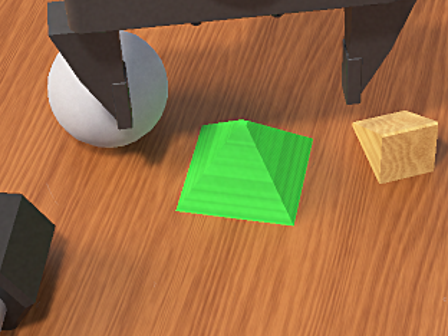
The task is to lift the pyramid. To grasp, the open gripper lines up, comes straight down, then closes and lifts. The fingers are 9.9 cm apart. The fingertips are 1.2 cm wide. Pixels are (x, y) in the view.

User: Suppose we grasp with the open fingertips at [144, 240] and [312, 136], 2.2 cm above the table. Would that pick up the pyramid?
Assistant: No
